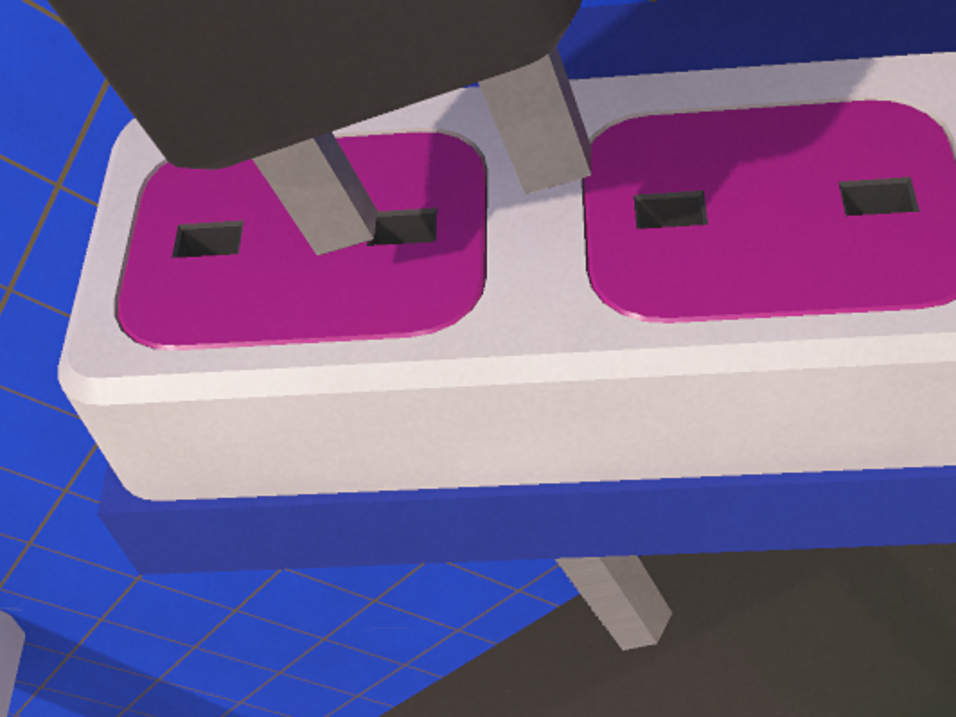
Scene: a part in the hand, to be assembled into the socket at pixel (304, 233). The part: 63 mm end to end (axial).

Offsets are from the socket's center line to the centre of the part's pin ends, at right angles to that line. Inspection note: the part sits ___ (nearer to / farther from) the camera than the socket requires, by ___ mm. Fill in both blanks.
Nearer to, 14 mm
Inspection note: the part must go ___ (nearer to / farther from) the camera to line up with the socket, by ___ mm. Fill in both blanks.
Farther from, 14 mm
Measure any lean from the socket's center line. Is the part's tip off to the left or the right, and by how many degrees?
The right, 16°
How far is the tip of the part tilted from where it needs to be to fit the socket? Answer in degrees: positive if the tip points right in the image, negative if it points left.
+16°
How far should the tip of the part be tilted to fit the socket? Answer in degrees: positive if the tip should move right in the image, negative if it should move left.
-16°
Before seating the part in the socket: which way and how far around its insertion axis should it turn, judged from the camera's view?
counterclockwise 2°
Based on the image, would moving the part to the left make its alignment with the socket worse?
No
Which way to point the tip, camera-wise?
Away from the camera.
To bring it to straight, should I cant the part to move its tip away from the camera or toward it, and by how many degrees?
Tip away from the camera, 4°
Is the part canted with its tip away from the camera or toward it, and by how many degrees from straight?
Tip toward the camera, 4°
